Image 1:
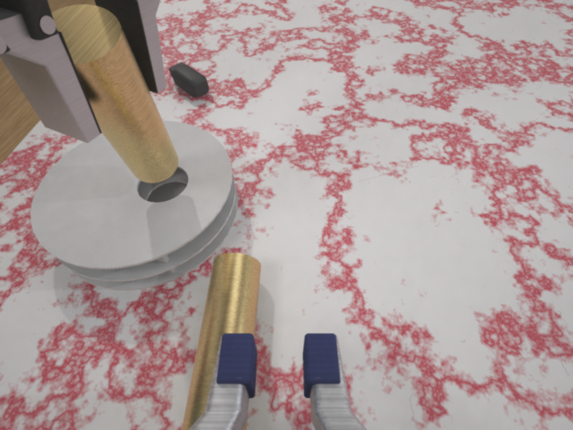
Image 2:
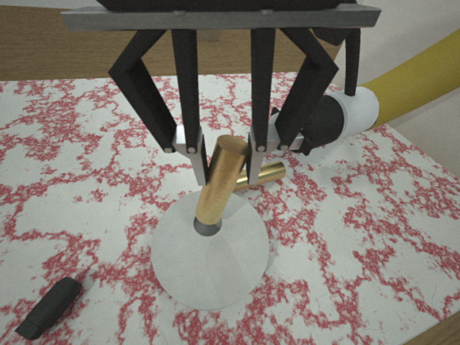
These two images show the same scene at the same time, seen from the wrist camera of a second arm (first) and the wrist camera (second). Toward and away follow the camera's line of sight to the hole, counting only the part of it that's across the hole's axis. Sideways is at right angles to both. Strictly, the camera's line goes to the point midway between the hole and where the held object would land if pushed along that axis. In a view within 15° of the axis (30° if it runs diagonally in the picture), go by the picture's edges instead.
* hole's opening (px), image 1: (162, 182)
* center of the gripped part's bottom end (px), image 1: (154, 161)
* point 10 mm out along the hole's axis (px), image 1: (157, 171)
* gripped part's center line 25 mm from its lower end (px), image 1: (139, 136)
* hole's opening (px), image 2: (207, 222)
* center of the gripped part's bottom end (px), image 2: (208, 213)
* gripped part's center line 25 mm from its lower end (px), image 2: (214, 197)
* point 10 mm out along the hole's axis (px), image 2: (207, 218)
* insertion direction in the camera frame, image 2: [-0.10, 0.63, 0.77]
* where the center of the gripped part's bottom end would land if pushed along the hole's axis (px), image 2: (208, 220)
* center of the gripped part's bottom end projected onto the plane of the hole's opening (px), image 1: (164, 183)
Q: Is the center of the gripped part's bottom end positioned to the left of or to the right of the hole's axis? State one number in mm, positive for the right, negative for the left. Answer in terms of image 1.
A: 1
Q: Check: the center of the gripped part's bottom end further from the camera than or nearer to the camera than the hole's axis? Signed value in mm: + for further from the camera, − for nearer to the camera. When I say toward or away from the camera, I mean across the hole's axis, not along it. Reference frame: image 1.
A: -1
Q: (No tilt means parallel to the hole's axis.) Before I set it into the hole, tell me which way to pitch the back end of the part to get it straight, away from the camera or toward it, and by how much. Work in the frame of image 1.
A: Away from the camera by 16°
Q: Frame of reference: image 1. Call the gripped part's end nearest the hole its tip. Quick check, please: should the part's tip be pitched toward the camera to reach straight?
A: Yes
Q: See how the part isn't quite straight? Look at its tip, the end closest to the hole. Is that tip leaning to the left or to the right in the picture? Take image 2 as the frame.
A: Left
